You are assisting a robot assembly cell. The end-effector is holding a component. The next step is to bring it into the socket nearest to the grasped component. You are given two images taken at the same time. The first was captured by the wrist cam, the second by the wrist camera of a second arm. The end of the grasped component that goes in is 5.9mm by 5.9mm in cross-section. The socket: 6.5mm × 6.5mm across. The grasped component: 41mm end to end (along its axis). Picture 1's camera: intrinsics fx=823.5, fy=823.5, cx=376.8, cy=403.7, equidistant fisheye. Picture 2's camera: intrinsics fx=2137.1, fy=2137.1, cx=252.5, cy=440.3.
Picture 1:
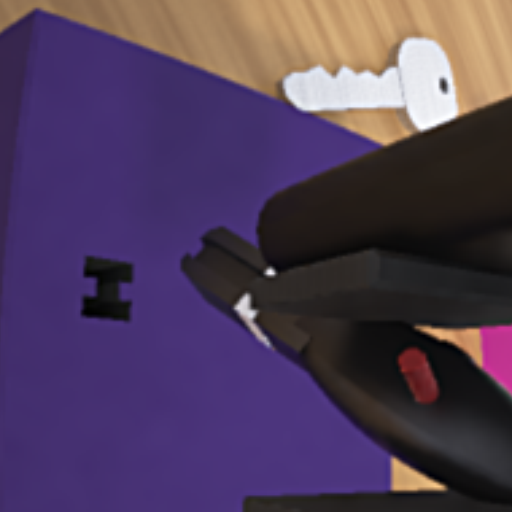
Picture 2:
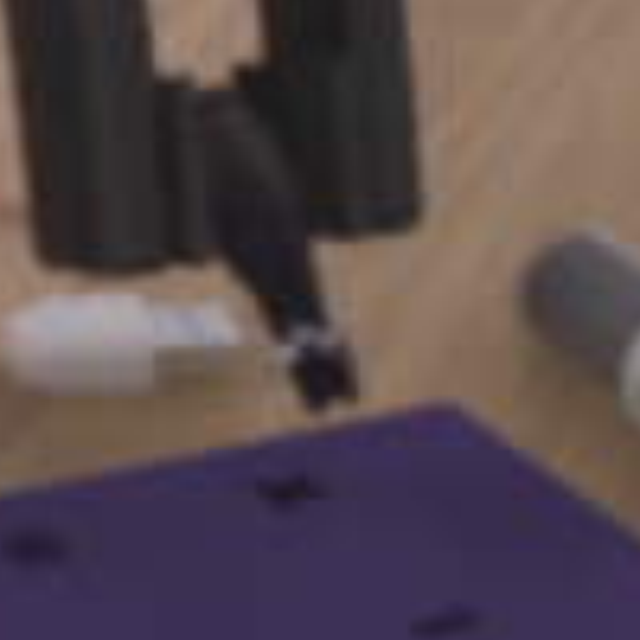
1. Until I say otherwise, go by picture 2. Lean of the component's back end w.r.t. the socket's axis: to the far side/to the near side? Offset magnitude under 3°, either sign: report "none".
near side
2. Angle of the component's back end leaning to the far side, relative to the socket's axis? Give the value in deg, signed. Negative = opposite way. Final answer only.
-23
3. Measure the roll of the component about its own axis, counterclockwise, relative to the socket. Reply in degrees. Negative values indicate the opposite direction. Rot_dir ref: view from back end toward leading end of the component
-28
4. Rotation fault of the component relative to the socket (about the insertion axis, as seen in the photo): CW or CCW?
CW
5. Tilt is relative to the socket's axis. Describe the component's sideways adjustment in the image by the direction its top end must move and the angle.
Right, 21°
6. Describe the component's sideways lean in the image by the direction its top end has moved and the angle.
Left, 21°
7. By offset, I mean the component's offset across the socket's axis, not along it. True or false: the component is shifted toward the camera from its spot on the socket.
True
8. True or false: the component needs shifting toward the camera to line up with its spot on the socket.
False
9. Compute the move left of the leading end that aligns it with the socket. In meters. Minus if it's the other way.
0.004
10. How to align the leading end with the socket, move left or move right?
left
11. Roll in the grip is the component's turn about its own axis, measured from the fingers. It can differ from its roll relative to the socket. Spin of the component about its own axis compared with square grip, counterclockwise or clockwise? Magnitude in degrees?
clockwise, 26°
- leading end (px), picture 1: [202, 256]
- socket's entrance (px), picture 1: [108, 289]
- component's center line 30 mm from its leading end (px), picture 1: [439, 414]
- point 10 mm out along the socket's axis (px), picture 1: [165, 280]
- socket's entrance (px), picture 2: [292, 491]
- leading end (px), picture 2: [336, 396]
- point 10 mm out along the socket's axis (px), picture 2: [299, 406]
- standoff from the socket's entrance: 0.012 m
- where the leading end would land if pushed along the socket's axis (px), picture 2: [327, 498]
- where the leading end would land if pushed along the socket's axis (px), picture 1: [130, 268]
